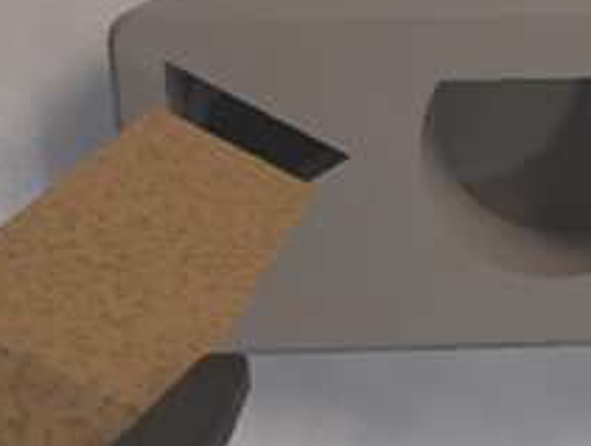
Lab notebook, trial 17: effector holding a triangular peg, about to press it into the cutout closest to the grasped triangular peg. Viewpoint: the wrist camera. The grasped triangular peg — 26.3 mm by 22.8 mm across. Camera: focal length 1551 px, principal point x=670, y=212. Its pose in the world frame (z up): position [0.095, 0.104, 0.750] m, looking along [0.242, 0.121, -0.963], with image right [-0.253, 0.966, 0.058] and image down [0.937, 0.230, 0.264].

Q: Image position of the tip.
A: x=214, y=191

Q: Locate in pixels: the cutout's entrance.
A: x=232, y=159

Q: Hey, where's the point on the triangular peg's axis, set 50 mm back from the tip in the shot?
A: x=121, y=298

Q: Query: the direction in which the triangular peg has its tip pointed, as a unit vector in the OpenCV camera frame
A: [-0.06, -0.27, 0.96]

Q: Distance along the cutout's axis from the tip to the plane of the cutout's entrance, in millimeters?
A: 15.0 mm

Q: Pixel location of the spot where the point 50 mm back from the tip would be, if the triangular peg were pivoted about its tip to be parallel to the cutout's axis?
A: x=120, y=296

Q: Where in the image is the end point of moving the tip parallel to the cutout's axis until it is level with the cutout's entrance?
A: x=236, y=167

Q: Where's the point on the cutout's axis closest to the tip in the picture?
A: x=210, y=182

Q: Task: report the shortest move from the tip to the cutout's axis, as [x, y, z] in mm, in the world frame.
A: [-1.2, -0.8, 0.0]

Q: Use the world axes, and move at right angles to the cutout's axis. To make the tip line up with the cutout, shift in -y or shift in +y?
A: -y

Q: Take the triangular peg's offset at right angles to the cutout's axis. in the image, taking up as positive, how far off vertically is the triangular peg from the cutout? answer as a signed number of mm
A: -1.3 mm
